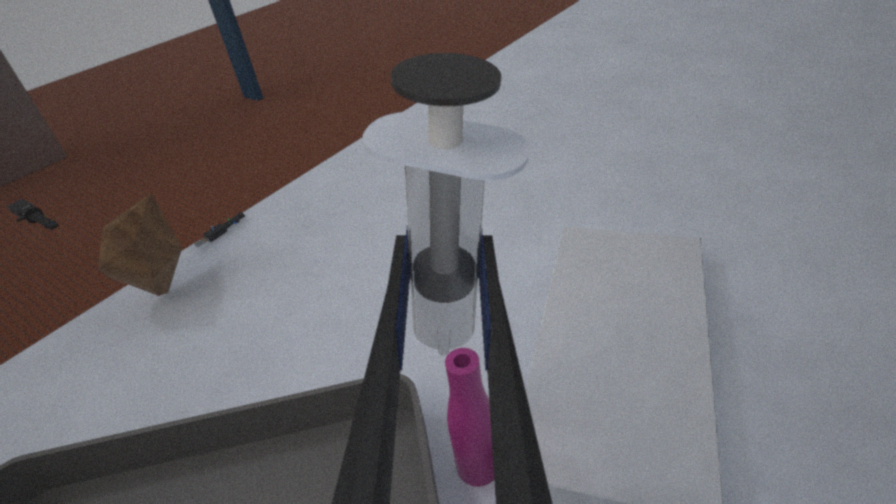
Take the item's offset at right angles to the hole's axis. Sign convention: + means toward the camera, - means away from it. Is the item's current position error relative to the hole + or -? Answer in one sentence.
The error is +.

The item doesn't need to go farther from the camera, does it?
Yes, it does.

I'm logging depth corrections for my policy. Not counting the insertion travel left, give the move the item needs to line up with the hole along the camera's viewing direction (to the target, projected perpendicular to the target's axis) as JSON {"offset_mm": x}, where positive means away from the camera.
{"offset_mm": 3.5}

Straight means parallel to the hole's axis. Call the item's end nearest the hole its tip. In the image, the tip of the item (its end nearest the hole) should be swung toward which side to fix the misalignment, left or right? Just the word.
right

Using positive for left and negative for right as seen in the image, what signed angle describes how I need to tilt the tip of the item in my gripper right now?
-7°

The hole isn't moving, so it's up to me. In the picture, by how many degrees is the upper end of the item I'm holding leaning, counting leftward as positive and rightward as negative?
-7°

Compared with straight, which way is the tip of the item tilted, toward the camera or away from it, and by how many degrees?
Away from the camera, 4°

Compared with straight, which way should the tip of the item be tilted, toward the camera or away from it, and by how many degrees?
Toward the camera, 4°

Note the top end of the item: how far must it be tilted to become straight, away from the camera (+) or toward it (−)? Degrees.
4°

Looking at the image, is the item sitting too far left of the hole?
Yes

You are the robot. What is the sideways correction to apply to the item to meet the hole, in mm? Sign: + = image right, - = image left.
+5.3 mm
